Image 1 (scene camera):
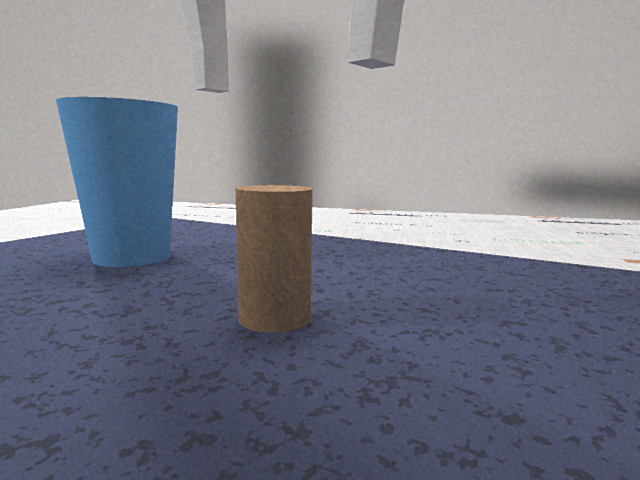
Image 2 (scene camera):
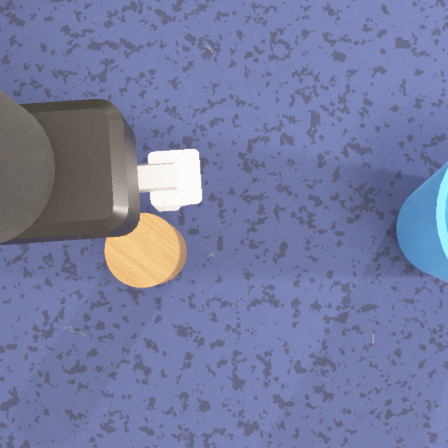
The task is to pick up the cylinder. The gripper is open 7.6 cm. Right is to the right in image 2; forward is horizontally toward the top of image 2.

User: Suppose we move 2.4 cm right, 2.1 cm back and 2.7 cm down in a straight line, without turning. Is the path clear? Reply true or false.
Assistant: true
